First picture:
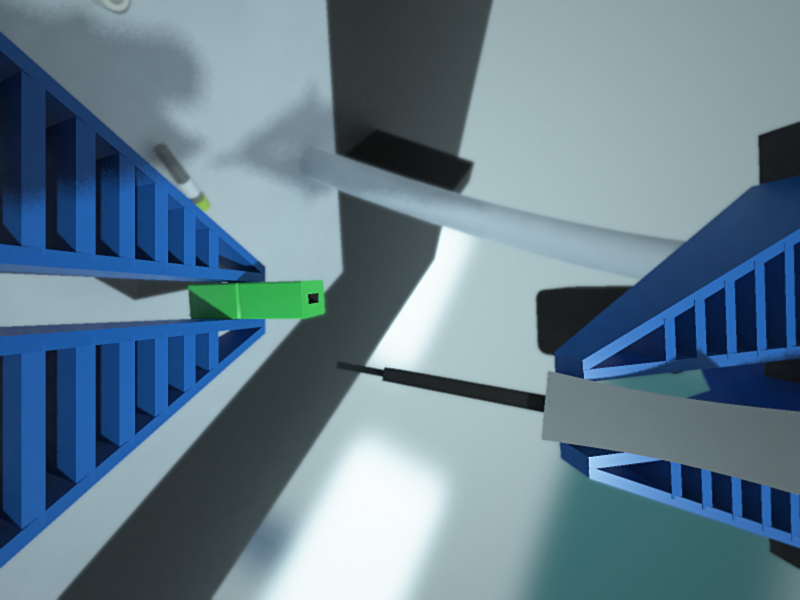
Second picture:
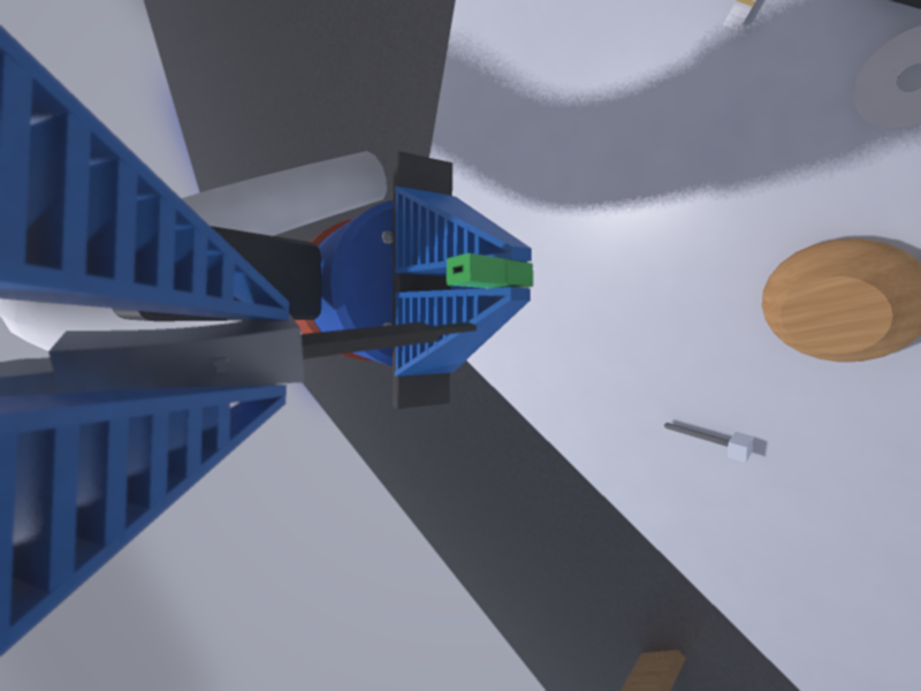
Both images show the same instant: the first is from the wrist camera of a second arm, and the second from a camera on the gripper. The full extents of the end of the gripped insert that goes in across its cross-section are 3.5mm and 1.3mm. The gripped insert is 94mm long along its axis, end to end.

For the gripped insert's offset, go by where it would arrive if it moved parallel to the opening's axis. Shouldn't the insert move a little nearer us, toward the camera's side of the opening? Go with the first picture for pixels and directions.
Yes
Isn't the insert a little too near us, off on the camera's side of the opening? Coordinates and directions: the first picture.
No
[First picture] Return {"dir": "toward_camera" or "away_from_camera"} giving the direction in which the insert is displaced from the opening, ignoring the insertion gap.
{"dir": "away_from_camera"}
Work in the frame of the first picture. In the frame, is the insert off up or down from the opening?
down
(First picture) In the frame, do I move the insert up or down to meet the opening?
up
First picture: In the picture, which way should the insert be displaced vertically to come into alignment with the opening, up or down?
Up
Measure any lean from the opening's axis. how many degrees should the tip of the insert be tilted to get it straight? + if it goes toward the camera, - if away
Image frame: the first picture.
+8°
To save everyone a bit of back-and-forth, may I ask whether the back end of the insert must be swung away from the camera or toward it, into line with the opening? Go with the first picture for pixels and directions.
Away
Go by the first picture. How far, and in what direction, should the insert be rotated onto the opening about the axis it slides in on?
17 degrees counterclockwise
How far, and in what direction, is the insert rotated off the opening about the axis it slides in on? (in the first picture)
17 degrees clockwise
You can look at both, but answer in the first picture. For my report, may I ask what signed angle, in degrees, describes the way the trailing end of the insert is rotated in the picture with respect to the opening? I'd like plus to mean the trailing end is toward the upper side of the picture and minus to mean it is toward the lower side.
-7°
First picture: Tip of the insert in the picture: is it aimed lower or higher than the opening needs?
higher
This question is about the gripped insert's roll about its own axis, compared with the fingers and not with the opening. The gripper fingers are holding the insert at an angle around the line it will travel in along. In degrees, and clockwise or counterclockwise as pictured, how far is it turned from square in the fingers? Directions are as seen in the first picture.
18 degrees, clockwise
